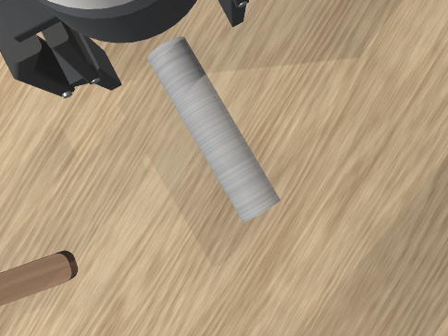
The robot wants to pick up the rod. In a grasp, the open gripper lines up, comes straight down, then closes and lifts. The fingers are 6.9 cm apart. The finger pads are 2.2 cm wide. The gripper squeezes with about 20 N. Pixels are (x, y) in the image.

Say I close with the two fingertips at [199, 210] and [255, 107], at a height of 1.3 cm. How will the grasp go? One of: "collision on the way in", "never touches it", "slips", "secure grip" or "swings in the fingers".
secure grip
